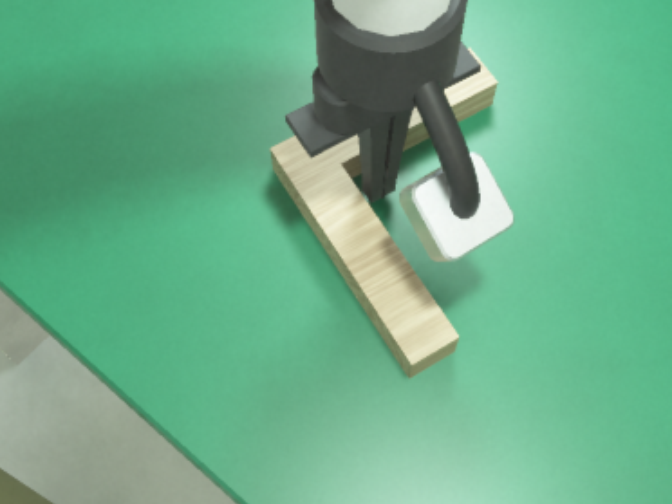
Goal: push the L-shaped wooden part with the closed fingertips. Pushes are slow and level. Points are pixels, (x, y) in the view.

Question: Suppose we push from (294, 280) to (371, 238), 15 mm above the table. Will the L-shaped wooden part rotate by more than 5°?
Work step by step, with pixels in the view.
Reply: In the view, it goes mostly right.
The center of mass is at (380, 189).
The push's line passes below the center of mass.
Pushing right, below the center of mass, turns it counterclockwise.
Answer: Yes.
